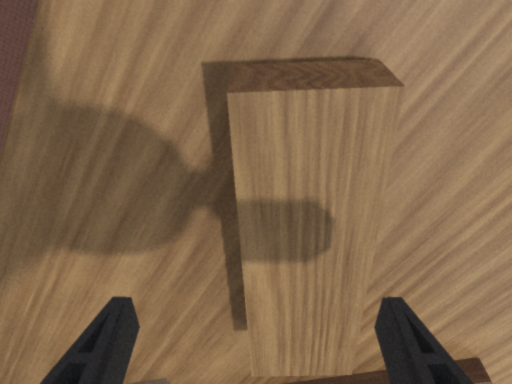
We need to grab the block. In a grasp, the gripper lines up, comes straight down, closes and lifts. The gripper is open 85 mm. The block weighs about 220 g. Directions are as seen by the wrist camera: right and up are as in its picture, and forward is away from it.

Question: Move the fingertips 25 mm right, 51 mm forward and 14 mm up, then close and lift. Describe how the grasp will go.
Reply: It's held firmly, and lifts cleanly.

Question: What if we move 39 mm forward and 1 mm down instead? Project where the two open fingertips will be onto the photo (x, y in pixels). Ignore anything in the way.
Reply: (163, 287) and (349, 287)
